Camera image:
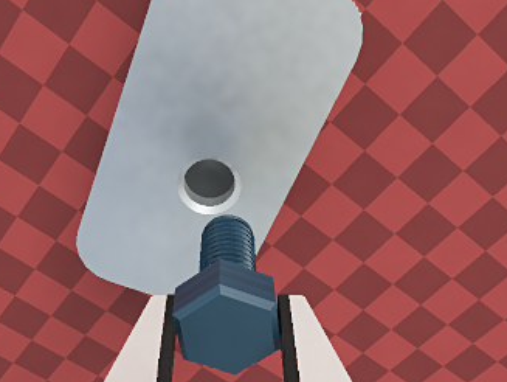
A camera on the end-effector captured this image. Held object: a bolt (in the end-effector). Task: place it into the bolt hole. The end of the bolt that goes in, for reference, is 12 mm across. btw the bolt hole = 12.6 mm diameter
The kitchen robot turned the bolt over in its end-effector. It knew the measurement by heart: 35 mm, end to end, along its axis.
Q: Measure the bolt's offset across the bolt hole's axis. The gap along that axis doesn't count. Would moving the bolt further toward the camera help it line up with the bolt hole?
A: Yes
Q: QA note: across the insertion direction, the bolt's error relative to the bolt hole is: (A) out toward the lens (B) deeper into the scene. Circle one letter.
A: B
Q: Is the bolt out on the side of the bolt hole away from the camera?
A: Yes
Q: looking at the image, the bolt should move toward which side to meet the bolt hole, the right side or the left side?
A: the left side
